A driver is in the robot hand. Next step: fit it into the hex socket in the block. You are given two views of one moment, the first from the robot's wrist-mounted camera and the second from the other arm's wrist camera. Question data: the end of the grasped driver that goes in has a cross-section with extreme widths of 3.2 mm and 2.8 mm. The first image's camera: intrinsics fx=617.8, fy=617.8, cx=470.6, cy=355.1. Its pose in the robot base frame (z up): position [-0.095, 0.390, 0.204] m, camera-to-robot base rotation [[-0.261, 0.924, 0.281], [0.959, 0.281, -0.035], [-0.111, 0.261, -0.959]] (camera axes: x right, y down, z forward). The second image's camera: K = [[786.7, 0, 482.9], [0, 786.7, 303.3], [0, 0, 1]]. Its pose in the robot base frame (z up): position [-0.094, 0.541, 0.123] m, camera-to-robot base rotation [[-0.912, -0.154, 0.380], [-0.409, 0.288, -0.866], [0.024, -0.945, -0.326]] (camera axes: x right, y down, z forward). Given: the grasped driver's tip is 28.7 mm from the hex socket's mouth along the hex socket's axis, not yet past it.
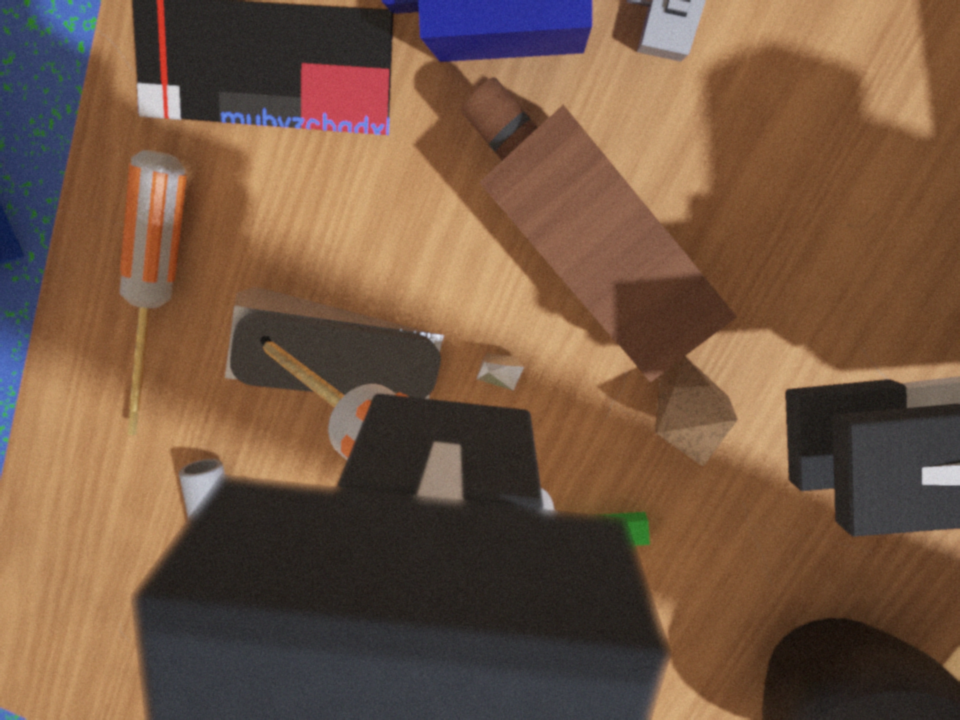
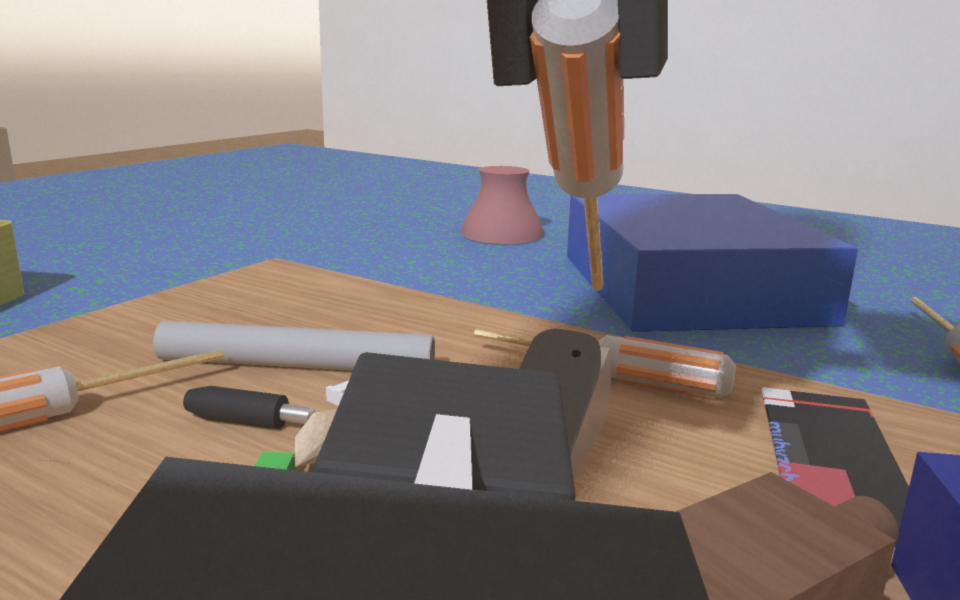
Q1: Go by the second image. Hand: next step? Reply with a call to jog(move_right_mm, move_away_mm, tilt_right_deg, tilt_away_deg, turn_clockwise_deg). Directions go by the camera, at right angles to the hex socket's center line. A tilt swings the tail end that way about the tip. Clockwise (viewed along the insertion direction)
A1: jog(-7.8, 2.2, 1, 19, 3)
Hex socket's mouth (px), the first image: (265, 340)
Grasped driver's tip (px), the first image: (268, 347)
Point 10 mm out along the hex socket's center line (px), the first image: (265, 351)
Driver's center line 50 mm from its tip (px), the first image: (358, 416)
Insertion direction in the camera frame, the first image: [-0.30, -0.34, 0.89]
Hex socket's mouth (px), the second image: (575, 353)
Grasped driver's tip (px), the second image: (597, 286)
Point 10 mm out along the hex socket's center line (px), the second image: (573, 330)
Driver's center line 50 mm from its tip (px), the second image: (589, 178)
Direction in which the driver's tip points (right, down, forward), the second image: [0.17, 0.47, 0.87]
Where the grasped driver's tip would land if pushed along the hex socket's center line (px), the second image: (601, 356)
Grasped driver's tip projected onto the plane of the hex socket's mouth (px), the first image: (268, 315)
